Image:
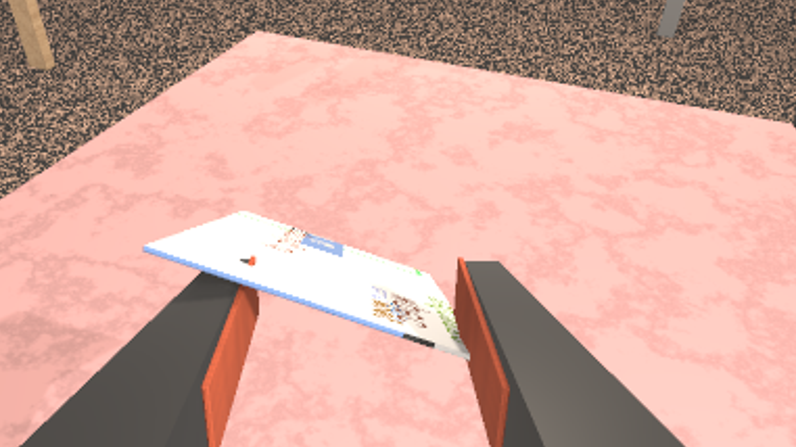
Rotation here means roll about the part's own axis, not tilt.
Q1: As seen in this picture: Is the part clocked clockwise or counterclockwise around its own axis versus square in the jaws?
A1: clockwise
